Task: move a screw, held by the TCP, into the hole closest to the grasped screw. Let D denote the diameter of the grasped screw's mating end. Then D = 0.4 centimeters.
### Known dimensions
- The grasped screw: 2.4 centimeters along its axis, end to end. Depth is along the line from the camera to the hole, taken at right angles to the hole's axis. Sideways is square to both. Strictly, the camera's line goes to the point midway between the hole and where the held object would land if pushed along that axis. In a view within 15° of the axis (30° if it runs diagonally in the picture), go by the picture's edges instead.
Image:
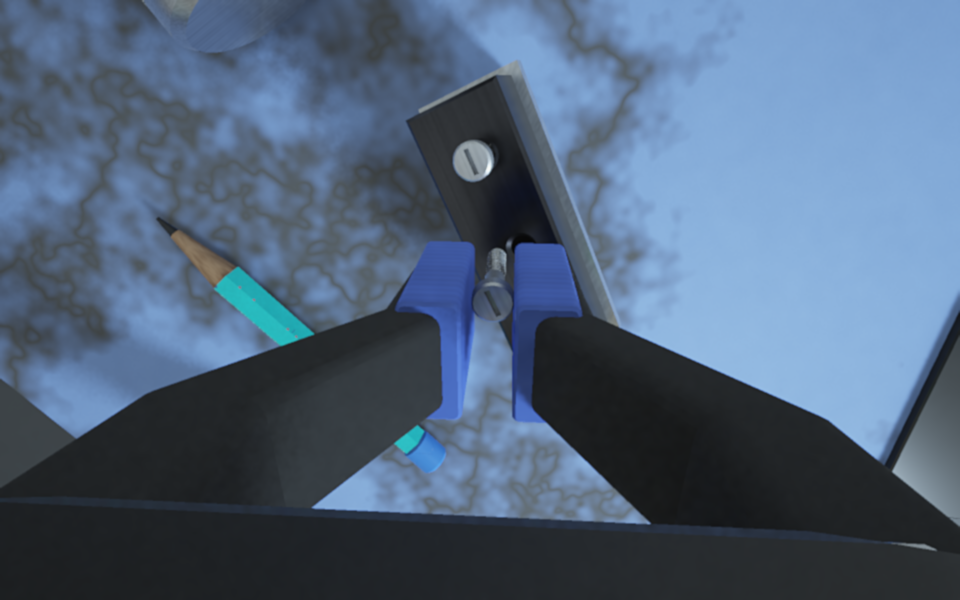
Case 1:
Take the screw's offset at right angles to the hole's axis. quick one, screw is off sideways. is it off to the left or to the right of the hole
to the left

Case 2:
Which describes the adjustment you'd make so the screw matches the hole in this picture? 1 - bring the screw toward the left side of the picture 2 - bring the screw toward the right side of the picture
2

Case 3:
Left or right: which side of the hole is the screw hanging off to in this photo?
left

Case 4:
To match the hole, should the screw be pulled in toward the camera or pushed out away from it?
Pulled in

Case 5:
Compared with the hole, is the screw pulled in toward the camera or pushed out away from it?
Pushed out

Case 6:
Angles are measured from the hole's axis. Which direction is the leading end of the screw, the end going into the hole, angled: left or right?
left
